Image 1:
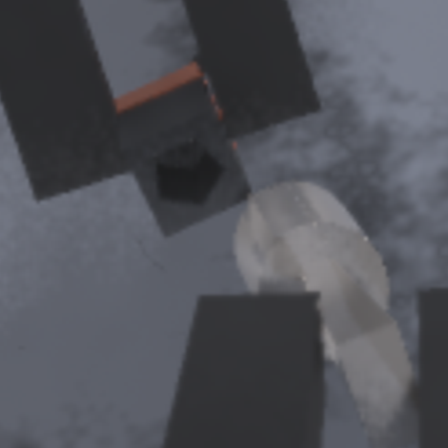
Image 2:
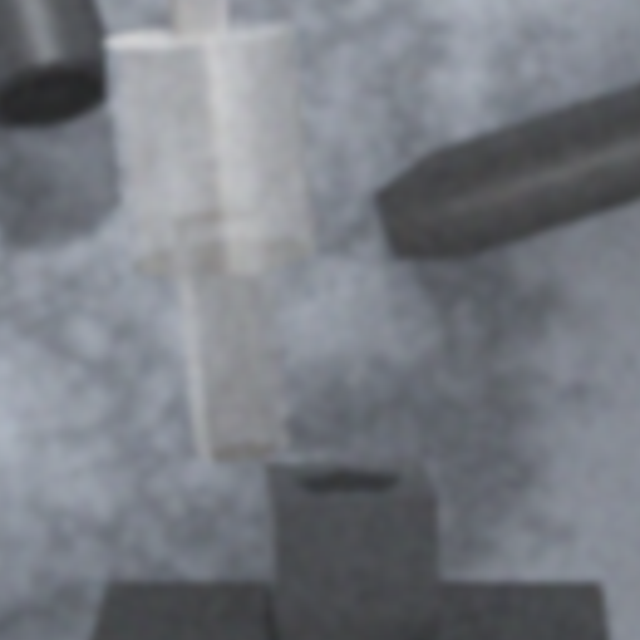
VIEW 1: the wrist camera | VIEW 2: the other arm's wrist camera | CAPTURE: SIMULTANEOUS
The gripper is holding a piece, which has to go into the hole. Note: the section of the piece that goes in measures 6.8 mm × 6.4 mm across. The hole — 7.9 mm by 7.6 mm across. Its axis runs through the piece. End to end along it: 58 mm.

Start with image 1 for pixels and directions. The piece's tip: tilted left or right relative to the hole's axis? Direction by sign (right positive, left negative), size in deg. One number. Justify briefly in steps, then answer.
Tip at (274, 210)
50 mm back along its center line: (365, 357)
If it were straight, that would be at (337, 376)
The difference has a component of 32.7 px right
At about 10.99 px/mm, that's 32.7 / 10.99 = 3.0 mm
Its tail end leans asin(3.0 / 50) = 3° that way, so its tip points left
Answer: -3
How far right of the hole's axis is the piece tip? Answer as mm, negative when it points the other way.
8.1
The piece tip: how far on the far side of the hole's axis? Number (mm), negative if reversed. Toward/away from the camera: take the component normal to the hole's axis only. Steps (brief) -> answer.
Image 1: tip at (274, 210), hole at (187, 174)
Image 2: tip at (241, 452), hole at (348, 479)
Let g be the gap along the axis, d the offset away from image 1's camera, and s the offset to the right in image 1
s ≈ 8.1 mm
In image 1 it looks 6.5 mm out along the axis: 0.3 g + 0.95 d - 0.06 s = 6.5
In image 2 it looks 2.2 mm out along the axis: 0.97 g + 0.24 d + 0.01 s = 2.2
Solving: g = 0.4 mm, d = 7.2 mm
Answer: 7.2
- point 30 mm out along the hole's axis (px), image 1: (210, 260)
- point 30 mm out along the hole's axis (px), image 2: (337, 47)
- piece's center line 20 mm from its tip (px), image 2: (215, 179)
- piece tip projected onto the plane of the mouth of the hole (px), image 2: (241, 456)
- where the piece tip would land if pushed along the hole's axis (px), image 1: (273, 209)
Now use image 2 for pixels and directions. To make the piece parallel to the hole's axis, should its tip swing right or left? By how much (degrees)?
3° left
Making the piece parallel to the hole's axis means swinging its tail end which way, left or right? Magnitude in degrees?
3° right
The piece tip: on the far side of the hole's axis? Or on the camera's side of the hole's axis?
far side
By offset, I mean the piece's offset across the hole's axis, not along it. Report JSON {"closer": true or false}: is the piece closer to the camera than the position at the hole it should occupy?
{"closer": false}
